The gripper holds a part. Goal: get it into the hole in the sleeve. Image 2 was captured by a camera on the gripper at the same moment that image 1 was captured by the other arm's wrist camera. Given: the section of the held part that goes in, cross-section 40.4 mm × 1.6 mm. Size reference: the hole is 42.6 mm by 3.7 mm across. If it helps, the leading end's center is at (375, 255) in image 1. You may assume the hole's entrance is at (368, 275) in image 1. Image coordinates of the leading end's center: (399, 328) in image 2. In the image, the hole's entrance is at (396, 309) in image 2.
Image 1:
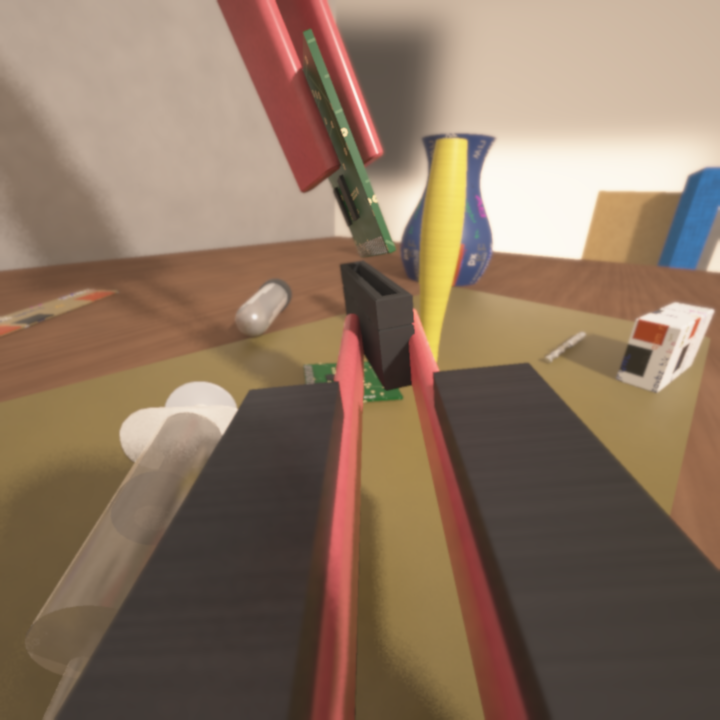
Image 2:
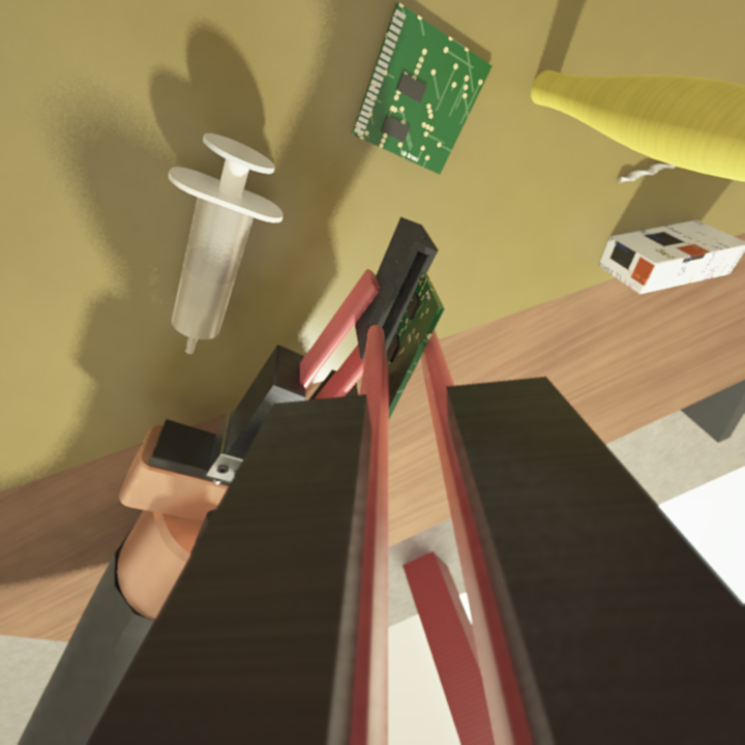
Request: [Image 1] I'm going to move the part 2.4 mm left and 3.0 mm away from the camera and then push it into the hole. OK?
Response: Not yet. Tilt the part's tail end 17 deg right and 8 deg toward the camera, pivoting on its leading end. Then make that move, and push it straight in.
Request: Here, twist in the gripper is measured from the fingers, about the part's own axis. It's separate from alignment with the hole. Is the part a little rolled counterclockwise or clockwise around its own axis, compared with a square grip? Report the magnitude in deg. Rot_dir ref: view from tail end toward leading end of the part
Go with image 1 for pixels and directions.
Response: Clockwise, 30 deg
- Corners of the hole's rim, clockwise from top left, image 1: (347, 263), (358, 262), (398, 292), (383, 295)
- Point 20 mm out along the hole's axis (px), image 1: (360, 198)
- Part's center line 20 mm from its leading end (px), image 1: (344, 179)
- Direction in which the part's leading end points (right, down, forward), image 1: [0.40, 0.88, 0.28]
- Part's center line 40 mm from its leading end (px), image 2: (403, 379)
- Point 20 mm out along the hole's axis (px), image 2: (407, 343)
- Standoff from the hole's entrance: 5.9 mm
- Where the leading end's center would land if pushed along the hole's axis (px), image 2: (396, 319)
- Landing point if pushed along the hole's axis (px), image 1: (377, 277)
